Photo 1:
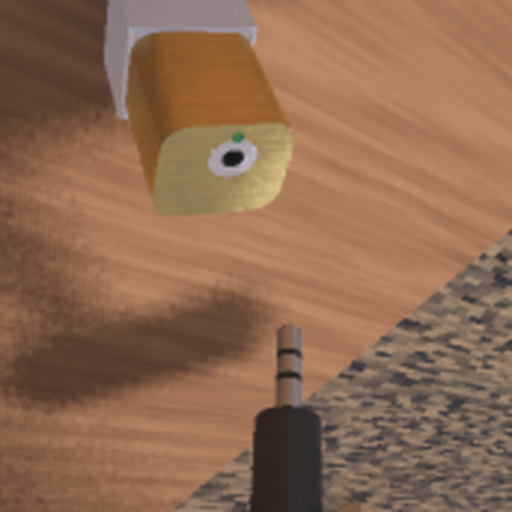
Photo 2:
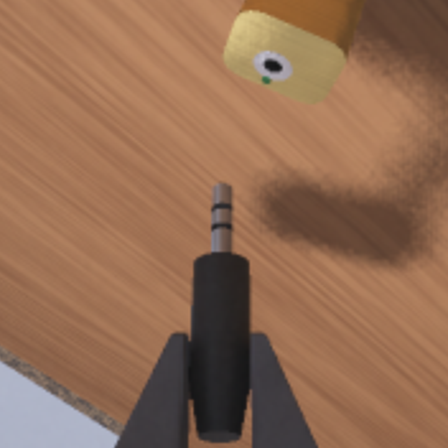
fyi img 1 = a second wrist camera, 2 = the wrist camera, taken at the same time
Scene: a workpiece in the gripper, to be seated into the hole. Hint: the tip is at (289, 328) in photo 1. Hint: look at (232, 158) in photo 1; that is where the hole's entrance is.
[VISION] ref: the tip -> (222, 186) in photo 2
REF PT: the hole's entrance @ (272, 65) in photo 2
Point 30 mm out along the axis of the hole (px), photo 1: (289, 303)
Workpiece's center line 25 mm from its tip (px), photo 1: (286, 508)
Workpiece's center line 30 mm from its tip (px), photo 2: (220, 375)
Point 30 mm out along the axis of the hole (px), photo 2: (223, 186)
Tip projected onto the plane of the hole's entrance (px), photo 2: (276, 55)
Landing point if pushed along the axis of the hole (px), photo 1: (230, 172)
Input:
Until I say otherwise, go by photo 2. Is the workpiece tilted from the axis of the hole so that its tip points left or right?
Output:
Left
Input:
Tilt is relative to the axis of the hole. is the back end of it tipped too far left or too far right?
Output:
right
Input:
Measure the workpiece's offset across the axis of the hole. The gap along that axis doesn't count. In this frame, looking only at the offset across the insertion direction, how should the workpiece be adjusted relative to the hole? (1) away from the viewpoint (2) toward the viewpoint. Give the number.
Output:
1
